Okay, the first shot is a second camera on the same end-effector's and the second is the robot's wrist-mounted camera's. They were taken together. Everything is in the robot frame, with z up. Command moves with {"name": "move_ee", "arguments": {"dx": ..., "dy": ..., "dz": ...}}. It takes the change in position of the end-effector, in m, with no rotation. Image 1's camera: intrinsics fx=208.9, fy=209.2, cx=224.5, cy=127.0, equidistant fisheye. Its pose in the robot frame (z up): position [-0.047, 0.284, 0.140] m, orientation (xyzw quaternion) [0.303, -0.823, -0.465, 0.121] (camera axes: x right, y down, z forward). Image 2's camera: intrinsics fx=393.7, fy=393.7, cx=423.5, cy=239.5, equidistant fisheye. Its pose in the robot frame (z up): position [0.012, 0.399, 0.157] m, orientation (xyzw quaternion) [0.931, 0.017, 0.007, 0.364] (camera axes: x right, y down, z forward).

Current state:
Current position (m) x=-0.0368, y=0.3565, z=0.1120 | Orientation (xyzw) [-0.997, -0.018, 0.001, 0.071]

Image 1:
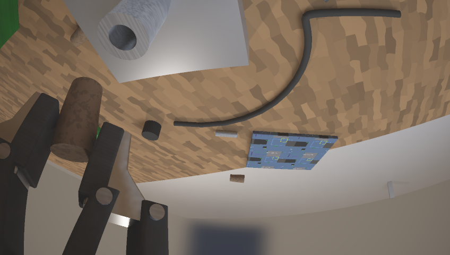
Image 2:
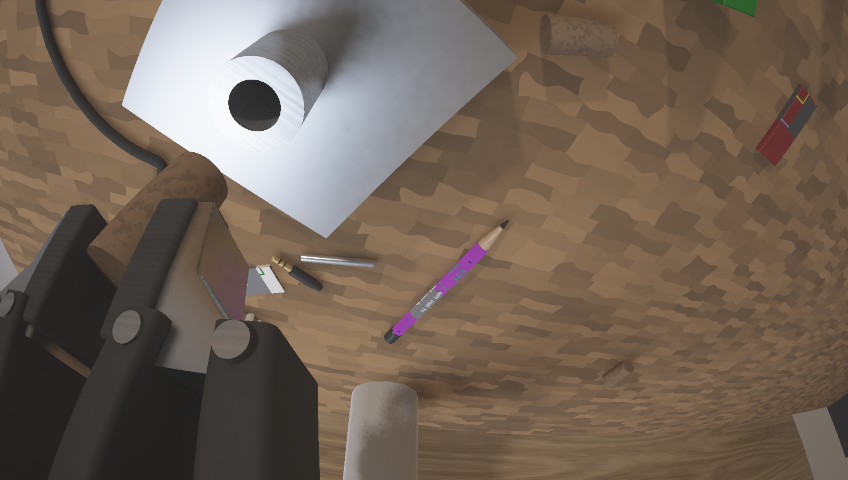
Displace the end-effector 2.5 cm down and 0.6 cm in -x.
{"name": "move_ee", "arguments": {"dx": -0.0060, "dy": 0.0000, "dz": -0.0250}}
